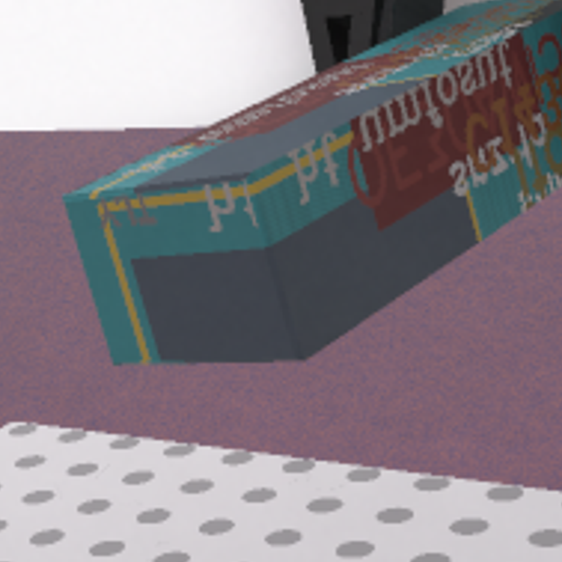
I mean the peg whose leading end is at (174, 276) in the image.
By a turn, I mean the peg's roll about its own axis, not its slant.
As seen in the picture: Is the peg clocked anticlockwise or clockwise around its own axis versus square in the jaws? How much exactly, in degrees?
Anticlockwise, 8 degrees
